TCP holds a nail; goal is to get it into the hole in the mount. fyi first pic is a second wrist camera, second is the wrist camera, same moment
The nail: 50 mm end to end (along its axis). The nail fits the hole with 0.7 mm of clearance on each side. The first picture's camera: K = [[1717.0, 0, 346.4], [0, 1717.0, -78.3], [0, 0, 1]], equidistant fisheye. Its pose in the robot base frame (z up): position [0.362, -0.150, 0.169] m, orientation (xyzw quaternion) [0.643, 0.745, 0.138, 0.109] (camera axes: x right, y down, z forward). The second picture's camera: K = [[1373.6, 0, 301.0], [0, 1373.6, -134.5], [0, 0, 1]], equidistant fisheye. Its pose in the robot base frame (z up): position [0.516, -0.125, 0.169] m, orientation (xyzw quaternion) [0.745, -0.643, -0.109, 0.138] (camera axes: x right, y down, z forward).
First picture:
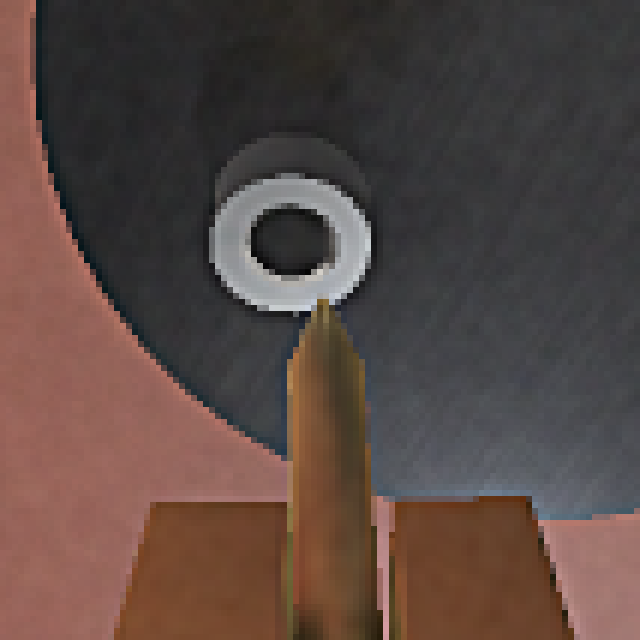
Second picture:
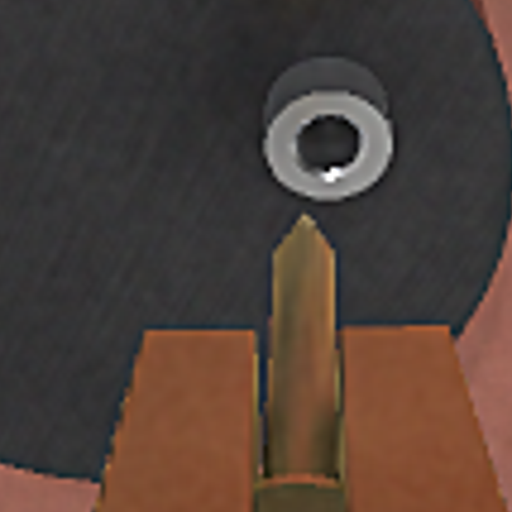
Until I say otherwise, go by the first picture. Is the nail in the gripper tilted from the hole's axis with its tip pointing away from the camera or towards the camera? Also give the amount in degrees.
towards, 6°
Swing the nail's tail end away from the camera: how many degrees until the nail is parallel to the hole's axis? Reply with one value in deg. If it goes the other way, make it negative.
-6
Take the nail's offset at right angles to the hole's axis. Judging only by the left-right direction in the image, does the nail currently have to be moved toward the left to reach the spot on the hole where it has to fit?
Yes
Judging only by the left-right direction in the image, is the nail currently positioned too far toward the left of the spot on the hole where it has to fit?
No
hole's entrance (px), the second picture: [328, 146]
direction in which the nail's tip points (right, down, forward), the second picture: [0.01, -0.25, 0.97]
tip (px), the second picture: [305, 217]
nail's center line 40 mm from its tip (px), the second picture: [300, 464]
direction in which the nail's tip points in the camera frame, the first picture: [-0.04, -0.44, 0.90]
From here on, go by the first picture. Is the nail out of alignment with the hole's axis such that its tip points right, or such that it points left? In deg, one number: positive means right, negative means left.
-2
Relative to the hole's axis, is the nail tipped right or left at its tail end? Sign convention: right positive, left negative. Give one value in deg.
2
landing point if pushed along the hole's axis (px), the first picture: [322, 230]
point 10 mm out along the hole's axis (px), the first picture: [288, 309]
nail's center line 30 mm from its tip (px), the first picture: [335, 579]
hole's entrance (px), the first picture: [290, 246]
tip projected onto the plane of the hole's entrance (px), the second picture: [303, 159]
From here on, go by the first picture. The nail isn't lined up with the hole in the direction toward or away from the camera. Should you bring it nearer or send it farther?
Farther
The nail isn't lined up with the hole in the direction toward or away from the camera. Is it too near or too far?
Too near
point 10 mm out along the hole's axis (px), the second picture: [332, 197]
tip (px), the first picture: [322, 301]
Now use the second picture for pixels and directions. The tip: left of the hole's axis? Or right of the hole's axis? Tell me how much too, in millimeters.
left, 2.8 mm
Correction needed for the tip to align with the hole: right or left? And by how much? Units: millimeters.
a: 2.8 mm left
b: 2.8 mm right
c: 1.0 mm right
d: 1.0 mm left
b
